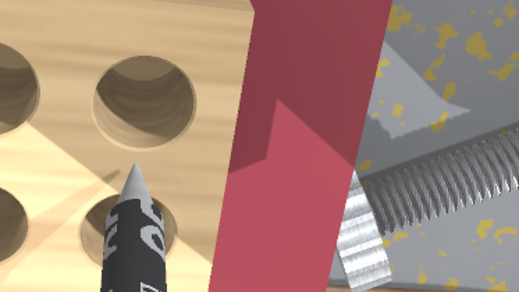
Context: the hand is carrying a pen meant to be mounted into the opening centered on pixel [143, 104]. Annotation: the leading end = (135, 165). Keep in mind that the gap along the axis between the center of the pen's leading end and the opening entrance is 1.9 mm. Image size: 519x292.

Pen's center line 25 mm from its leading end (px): (133, 279)
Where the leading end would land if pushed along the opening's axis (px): (135, 158)
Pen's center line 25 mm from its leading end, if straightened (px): (133, 279)
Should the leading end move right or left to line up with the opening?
Right
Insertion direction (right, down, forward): [-0.12, -0.35, 0.93]
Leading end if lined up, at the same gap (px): (143, 110)
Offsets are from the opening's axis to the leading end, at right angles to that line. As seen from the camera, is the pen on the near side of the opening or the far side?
far
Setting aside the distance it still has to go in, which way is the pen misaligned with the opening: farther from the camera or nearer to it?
Farther
